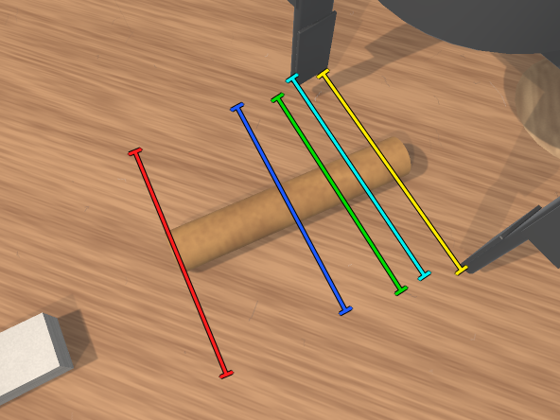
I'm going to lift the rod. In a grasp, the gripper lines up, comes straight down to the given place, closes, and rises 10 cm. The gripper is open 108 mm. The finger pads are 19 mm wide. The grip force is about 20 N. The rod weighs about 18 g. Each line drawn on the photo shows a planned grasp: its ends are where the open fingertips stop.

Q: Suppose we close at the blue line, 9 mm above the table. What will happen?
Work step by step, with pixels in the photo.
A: Open fingertips: (237, 106) and (345, 310)
Way in: clear.
The fingers overlap it by 10 mm from their tips.
Width at the pads: 18 mm
Once gripped, the pads press on it about 5° from head-on.
Weight: about 18 g
Center of mass: (290, 202), 1 mm horizontally from the middle of where it's gripped
The pads can hold that.
Answer: It's held firmly, and lifts cleanly.
